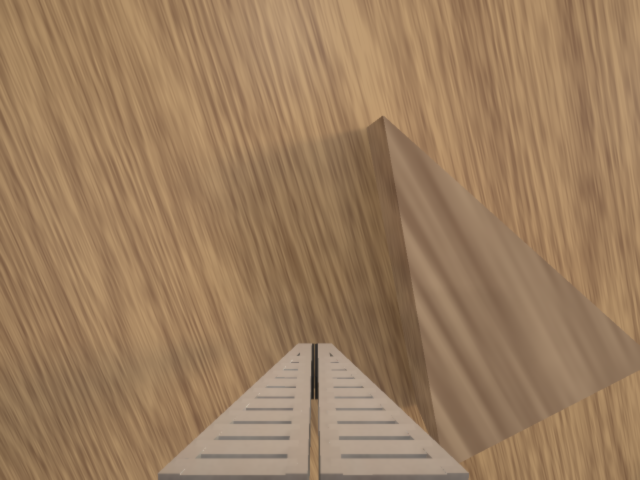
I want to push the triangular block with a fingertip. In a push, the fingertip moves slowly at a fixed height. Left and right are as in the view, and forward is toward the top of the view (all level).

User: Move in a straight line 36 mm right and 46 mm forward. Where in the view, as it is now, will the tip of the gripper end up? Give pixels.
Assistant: [440, 202]

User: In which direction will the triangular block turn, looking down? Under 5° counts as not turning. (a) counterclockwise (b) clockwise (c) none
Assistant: b
